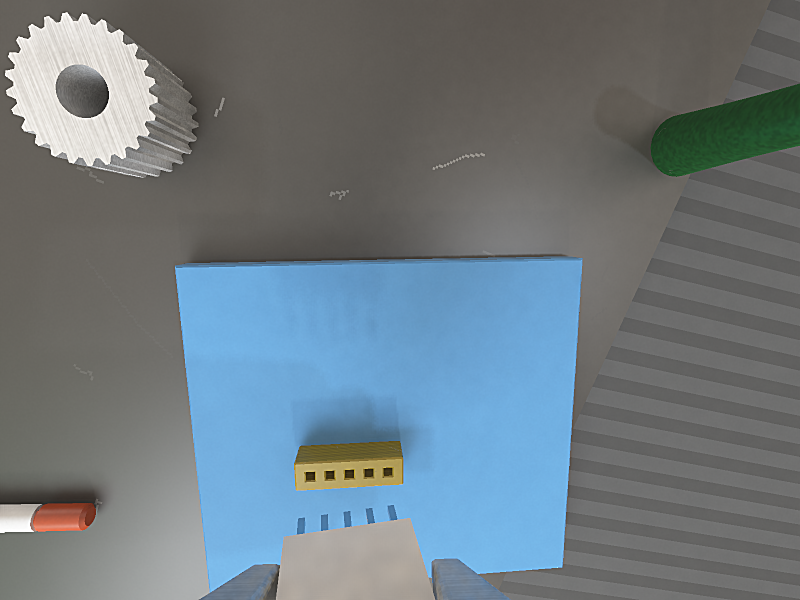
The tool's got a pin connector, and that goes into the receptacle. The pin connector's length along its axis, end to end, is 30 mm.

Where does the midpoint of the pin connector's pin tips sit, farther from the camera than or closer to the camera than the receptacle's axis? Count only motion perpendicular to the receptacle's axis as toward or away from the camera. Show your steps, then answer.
Leading end at [347, 514], receptacle at [349, 474]
Gap along the axis ≈ 14.0 mm
Pushed straight in, it lands at [349, 478]
Its miss has a component of 3.7 px farther from the camera
Scale that way ≈ 3.48 px/mm
Offset = 3.7 / 3.48 = 1.1 mm
Answer: farther
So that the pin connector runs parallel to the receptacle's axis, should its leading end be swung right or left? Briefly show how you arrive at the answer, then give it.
Leading end at [347, 514]
20 mm back along its center line: [353, 587]
If it were straight, that would be at [342, 588]
The difference has a component of 11.3 px right
At about 5.5 px/mm, that's 11.3 / 5.5 = 2.1 mm
Its back end leans asin(2.1 / 20) = 6° that way, so its leading end points left
Answer: right
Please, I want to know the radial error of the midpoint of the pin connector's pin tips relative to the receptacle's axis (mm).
1.1
